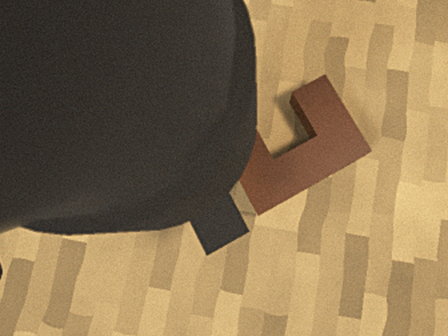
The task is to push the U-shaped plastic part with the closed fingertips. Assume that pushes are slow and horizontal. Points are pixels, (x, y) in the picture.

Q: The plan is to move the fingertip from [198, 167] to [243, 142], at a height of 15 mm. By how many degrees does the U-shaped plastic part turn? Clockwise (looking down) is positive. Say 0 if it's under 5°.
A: 10

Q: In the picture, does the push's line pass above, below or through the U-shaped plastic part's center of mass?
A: Above it

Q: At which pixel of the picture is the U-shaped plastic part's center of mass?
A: [294, 150]

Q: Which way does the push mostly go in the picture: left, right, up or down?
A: right
